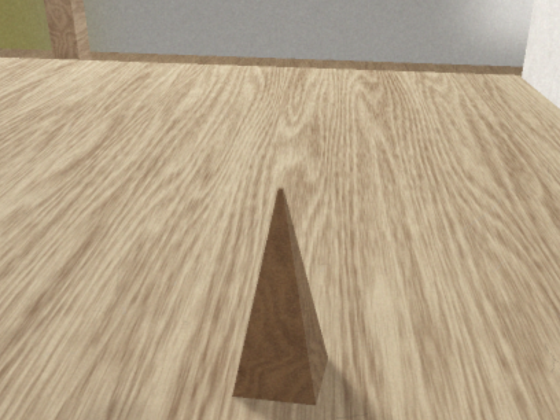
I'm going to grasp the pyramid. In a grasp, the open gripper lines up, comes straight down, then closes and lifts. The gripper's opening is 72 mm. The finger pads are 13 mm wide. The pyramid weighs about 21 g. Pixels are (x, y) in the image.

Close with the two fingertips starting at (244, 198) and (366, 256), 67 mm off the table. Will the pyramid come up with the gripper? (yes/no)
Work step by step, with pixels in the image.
Way in: clear.
The fingers overlap it by 11 mm from their tips.
They meet a corner or a slope.
That's too steep for friction to hold.
Answer: no
